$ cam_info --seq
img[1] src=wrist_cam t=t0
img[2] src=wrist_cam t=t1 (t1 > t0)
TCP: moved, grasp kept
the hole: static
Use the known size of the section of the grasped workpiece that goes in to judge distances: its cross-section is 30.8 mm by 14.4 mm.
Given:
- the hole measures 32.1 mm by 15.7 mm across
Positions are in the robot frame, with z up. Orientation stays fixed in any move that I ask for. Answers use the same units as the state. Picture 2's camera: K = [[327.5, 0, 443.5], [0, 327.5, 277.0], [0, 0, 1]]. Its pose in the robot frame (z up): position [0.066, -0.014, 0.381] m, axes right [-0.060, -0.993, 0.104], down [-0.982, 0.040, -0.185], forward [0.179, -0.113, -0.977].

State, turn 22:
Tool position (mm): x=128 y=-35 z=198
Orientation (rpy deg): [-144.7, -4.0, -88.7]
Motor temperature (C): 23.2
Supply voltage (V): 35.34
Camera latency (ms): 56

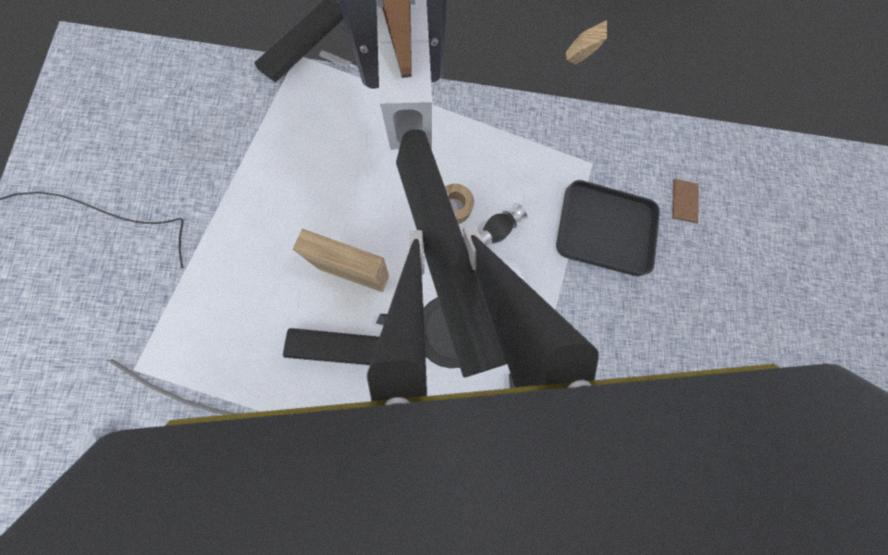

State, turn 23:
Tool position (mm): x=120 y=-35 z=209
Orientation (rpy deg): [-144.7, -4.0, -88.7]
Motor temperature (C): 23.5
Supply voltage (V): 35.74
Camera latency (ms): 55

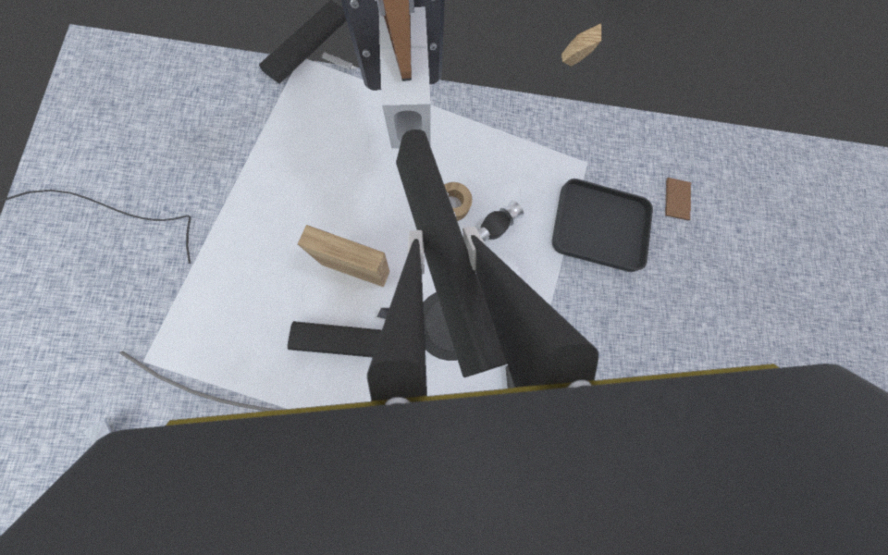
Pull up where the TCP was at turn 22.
x=128 y=-35 z=198
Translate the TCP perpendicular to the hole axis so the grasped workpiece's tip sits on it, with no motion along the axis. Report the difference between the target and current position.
x=0 y=0 z=2
